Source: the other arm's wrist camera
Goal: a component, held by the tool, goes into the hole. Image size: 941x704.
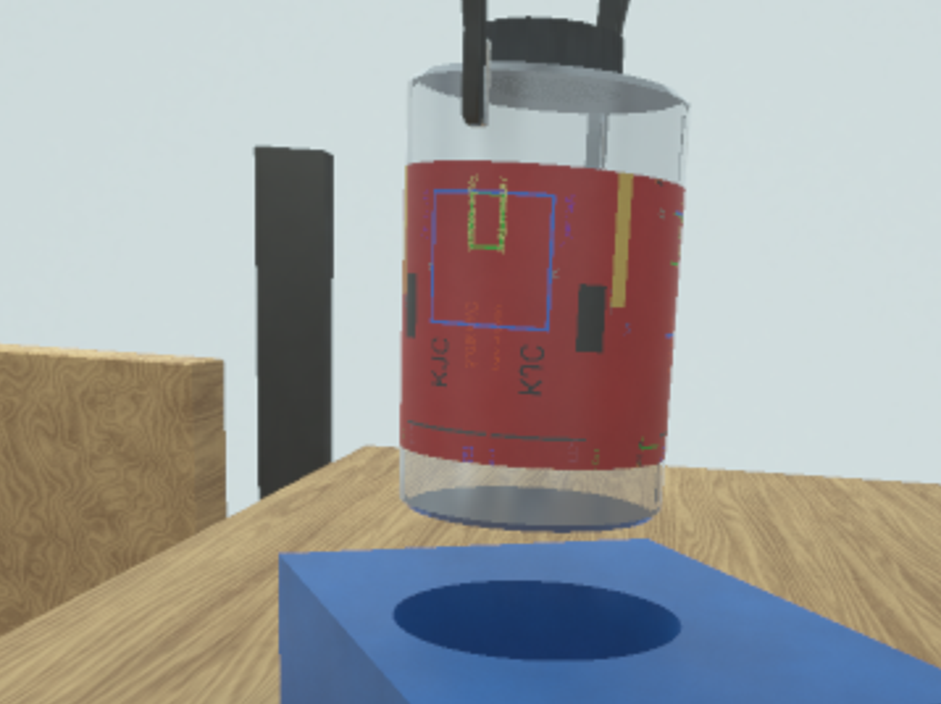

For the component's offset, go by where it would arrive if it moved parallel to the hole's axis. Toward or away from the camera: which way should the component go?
Toward the camera
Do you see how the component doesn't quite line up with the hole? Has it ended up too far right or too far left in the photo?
It's ended up too far left.
